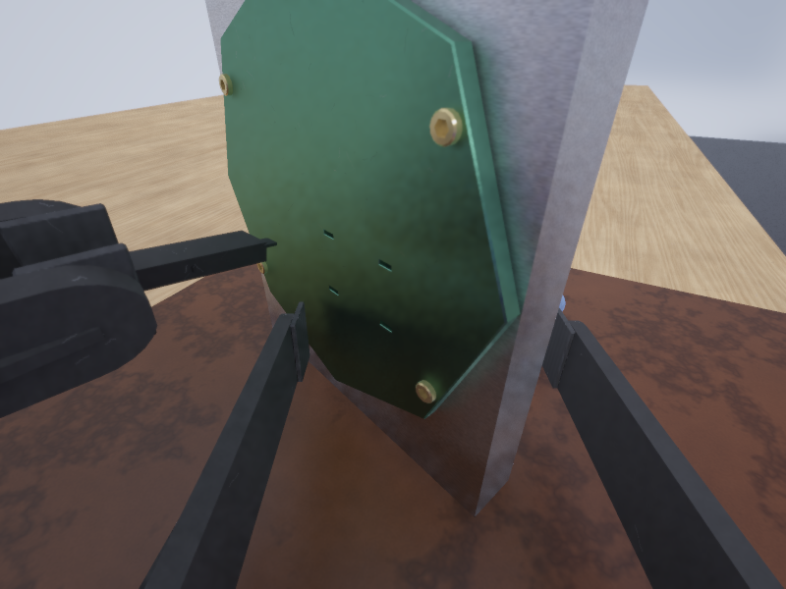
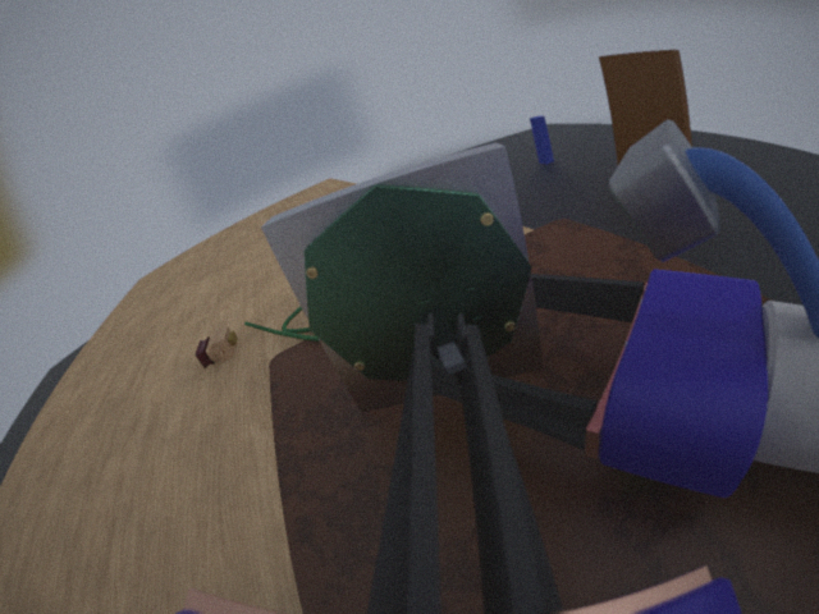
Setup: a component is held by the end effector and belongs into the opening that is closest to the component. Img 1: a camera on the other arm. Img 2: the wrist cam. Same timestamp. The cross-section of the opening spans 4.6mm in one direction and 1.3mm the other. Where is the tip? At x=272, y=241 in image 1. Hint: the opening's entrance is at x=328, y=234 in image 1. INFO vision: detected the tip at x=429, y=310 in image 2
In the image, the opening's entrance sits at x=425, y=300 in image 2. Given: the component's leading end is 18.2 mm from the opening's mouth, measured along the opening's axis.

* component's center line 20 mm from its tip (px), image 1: x=194, y=258
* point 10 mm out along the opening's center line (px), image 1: x=298, y=244
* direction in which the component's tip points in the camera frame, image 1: [0.62, -0.29, 0.73]
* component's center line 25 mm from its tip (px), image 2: x=438, y=331
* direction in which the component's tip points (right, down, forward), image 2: [-0.11, -0.33, 0.94]
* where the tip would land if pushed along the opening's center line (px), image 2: x=426, y=292
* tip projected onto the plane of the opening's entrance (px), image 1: x=331, y=222

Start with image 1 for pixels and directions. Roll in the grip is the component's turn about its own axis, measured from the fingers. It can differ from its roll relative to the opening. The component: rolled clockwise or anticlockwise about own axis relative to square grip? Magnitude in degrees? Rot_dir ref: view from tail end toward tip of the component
Can't tell exactly from this view: somewhere between 2 deg anticlockwise and 31 deg anticlockwise. A closer look or another angle would help.

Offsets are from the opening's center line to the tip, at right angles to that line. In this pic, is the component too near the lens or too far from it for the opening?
Too near

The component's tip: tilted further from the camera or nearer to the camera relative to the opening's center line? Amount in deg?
12 deg further

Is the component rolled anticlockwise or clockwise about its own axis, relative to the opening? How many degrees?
Can't tell exactly from this view: somewhere between 24 deg clockwise and 5 deg anticlockwise. I'd look again from closer, or from another side.

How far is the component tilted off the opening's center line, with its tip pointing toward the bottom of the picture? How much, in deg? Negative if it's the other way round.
+5

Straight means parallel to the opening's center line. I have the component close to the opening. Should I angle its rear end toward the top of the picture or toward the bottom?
Bottom

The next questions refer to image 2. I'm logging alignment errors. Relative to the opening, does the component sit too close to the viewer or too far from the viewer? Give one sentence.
It sits too close to the viewer.

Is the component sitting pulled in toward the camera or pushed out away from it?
Pulled in toward the camera, 4.8 mm.
